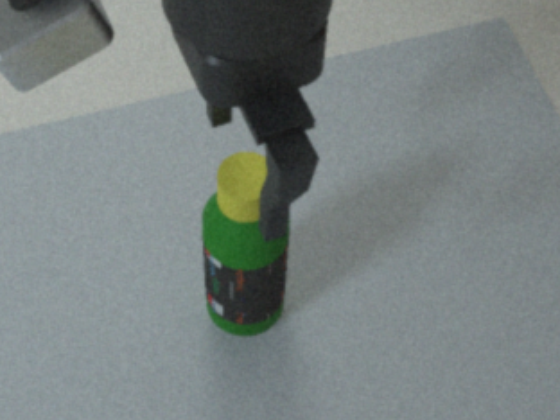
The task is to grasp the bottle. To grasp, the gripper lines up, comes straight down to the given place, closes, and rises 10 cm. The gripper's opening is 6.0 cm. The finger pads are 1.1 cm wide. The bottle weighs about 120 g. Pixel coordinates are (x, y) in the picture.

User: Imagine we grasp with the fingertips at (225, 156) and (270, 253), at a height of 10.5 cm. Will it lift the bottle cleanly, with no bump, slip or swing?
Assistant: Yes
